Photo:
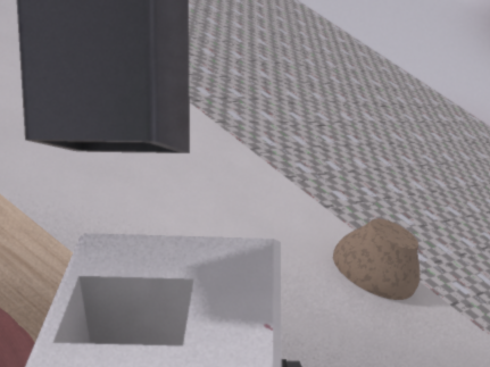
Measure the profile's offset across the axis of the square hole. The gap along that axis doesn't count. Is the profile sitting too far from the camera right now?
Yes
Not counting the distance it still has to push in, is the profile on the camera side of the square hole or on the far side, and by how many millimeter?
On the far side, 4.9 mm.
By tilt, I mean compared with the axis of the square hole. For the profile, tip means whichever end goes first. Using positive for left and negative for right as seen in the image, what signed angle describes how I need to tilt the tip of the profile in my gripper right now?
-5.1°
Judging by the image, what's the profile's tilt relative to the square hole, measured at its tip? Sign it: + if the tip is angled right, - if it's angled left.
-5.1°
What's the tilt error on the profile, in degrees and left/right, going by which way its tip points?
5.1° left
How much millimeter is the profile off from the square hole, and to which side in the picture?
0.7 mm to the right
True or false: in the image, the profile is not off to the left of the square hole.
True
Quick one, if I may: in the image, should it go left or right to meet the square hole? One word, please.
left
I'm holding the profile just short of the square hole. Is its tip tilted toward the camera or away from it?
Toward the camera.
